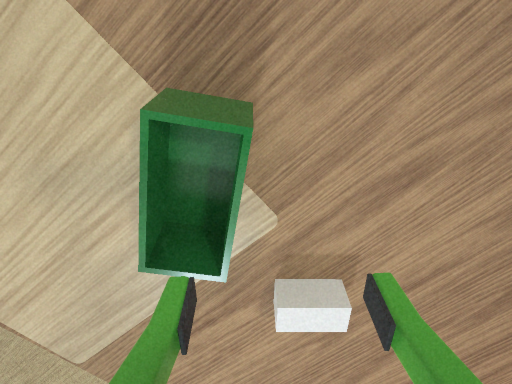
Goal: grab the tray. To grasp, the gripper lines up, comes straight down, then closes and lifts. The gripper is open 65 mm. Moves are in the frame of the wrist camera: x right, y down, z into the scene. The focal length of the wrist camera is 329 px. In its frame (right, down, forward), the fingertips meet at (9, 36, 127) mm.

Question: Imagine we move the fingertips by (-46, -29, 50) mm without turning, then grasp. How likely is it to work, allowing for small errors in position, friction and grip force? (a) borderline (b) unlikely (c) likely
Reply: a
